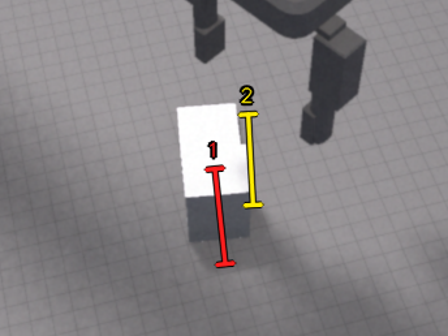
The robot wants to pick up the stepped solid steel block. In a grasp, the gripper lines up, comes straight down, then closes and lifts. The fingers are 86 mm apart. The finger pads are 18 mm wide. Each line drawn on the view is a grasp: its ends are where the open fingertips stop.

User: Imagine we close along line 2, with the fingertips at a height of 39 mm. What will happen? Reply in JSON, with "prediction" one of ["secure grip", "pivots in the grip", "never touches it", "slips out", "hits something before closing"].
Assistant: {"prediction": "hits something before closing"}
